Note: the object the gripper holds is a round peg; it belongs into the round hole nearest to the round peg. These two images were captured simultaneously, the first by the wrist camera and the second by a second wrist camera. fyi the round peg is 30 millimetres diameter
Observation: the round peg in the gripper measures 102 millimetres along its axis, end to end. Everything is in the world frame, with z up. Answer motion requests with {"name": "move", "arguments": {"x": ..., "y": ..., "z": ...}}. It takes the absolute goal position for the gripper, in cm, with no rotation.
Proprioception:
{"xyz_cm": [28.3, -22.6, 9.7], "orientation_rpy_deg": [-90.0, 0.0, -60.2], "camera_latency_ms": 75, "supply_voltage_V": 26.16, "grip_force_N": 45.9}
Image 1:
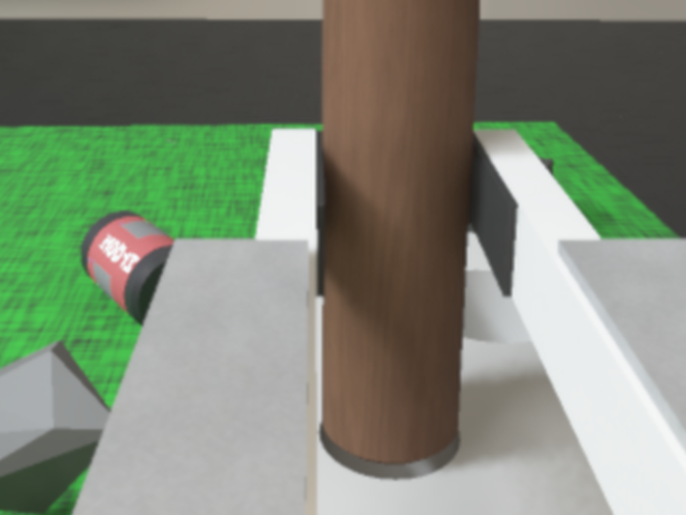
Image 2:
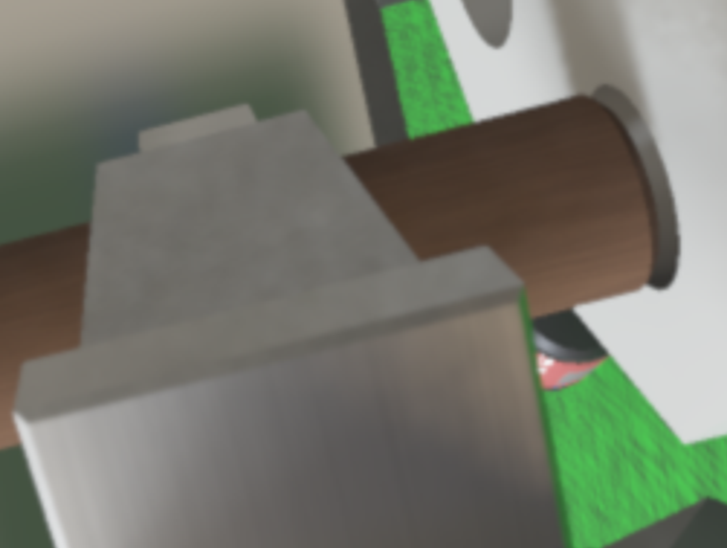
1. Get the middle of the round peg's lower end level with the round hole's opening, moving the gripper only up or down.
{"name": "move", "arguments": {"x": 28.3, "y": -22.6, "z": 9.5}}

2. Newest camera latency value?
75 ms
